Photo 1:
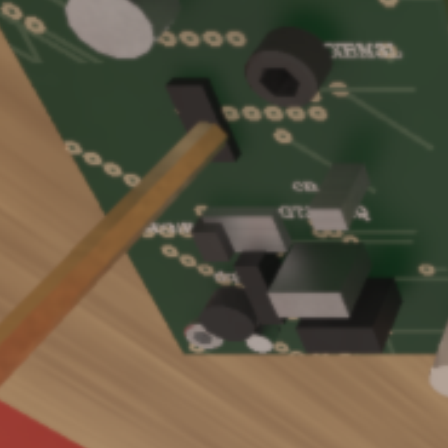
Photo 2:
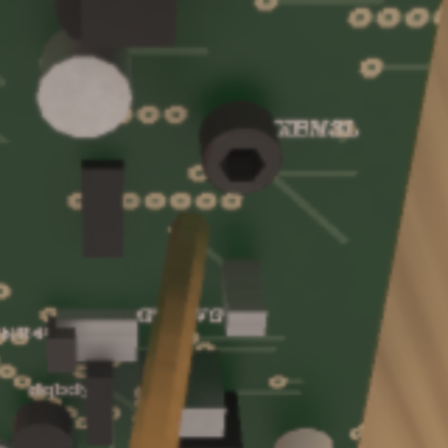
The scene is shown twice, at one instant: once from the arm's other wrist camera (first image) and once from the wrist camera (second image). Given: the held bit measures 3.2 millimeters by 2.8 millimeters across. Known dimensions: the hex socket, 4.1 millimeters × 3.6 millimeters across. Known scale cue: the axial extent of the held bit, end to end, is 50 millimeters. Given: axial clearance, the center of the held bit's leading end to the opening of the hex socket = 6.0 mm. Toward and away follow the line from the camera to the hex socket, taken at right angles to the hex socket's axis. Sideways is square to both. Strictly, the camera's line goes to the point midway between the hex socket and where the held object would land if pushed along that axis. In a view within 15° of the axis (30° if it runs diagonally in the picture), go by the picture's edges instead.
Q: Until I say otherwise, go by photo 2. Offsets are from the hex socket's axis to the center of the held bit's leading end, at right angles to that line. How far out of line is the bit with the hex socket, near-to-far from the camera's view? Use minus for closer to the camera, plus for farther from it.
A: +1 mm
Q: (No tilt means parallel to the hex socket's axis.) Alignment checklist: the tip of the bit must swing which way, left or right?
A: left
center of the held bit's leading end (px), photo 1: [213, 132]
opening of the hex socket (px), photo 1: [279, 82]
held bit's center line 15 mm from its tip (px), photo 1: [111, 238]
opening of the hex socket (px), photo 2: [242, 165]
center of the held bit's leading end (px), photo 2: [191, 223]
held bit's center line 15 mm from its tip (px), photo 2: [170, 345]
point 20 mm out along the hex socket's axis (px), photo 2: [264, 320]
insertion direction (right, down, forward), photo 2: [0.00, -0.63, 0.78]
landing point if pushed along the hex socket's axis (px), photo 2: [187, 181]
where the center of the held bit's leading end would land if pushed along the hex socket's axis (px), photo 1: [238, 96]
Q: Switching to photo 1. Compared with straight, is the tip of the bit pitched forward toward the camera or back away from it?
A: The tip is pitched forward toward the camera.
